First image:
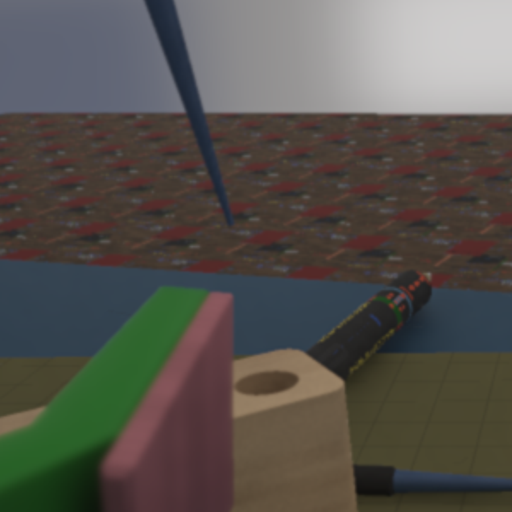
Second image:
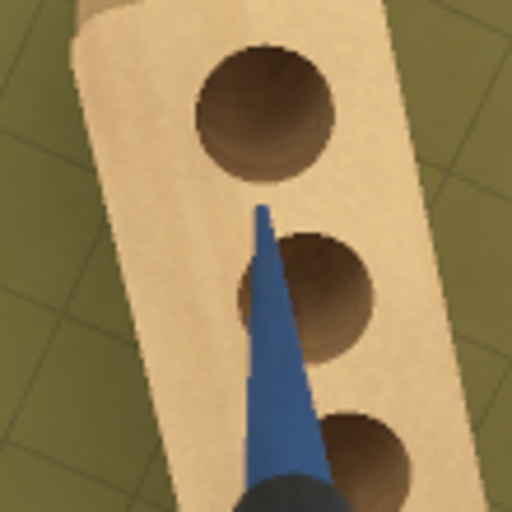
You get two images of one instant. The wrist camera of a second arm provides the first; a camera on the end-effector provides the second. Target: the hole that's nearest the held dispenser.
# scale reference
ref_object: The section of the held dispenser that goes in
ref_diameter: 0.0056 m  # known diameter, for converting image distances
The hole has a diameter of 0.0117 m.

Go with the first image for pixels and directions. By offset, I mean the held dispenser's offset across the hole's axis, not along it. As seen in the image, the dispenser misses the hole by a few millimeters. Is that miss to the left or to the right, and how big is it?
To the left, 2.5 mm
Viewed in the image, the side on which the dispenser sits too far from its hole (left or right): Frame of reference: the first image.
Left
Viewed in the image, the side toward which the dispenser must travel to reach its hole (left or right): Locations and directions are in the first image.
Right
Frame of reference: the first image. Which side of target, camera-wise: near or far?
Far.
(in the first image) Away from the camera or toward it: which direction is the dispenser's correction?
Toward the camera.
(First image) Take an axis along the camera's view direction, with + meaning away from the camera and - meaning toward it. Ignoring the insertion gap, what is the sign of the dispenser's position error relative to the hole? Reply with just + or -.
+
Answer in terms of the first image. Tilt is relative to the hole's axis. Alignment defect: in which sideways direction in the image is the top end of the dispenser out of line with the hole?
Left
